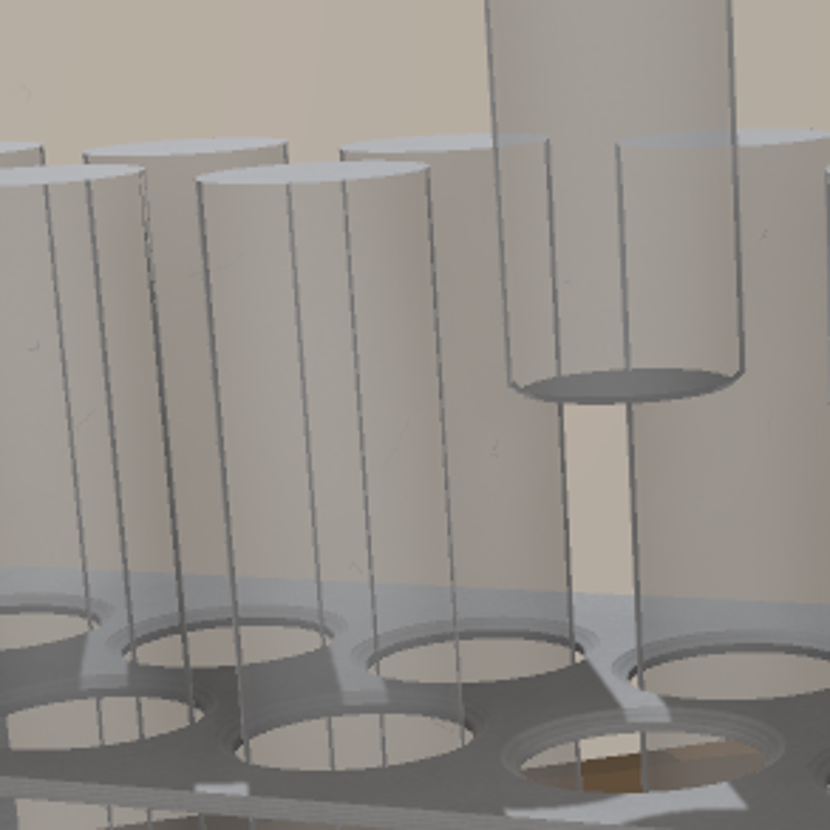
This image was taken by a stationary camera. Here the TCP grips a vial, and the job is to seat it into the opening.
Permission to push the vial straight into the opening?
Yes. It's lined up and straight, so slide it straight in.
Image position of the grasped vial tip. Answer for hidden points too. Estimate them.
(626, 385)
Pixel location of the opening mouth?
(642, 747)
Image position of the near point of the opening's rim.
(644, 786)
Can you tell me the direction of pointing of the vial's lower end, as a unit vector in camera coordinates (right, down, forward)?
[0.05, 0.96, 0.27]
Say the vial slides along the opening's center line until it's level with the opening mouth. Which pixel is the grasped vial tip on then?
(642, 747)
